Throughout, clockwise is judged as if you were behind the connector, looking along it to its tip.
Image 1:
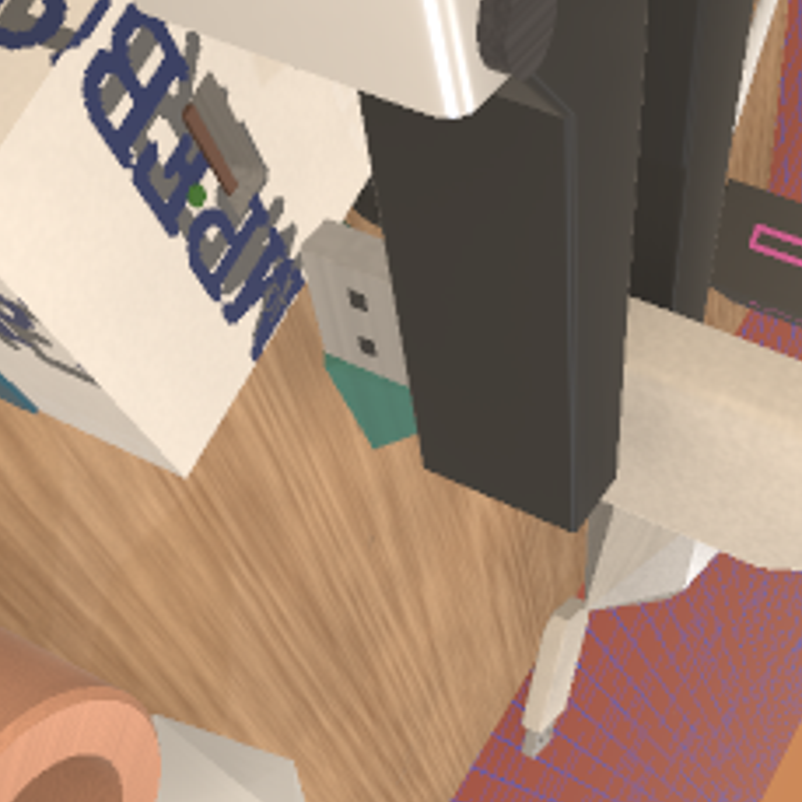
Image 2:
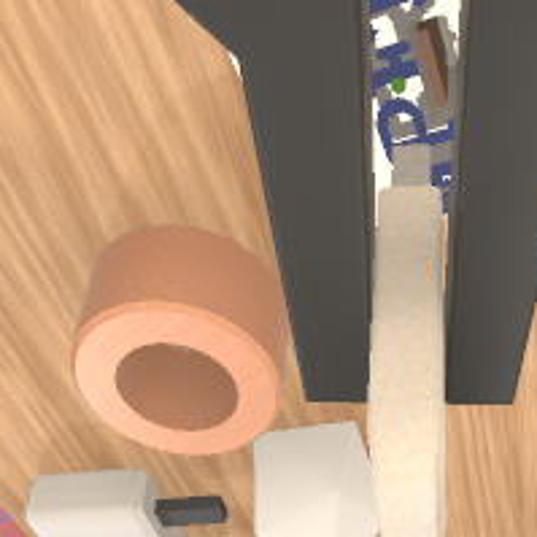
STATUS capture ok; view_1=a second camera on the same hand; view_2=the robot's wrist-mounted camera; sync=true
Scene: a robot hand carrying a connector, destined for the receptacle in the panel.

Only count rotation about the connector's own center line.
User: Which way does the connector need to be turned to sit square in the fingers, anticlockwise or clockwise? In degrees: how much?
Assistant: Clockwise, 3 degrees
